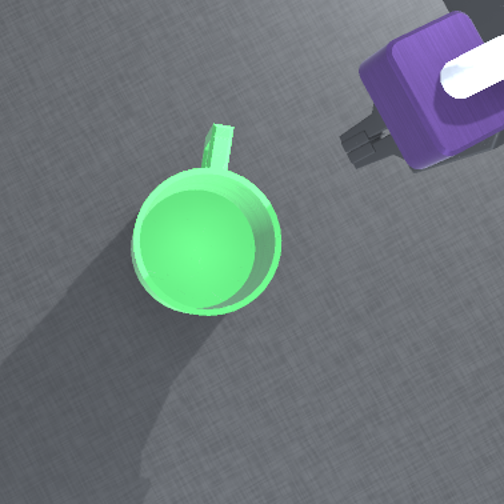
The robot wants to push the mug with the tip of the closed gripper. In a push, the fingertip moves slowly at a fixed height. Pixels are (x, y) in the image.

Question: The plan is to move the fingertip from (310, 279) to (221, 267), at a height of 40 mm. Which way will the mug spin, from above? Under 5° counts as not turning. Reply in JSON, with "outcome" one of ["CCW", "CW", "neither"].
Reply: {"outcome": "CW"}
